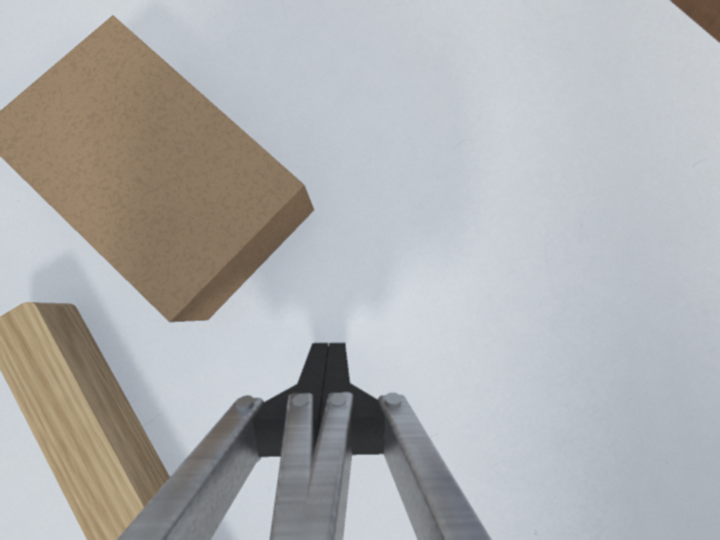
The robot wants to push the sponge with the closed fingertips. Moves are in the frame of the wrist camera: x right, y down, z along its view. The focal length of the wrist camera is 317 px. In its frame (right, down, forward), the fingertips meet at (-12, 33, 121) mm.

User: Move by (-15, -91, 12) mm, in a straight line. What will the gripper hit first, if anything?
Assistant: The sponge
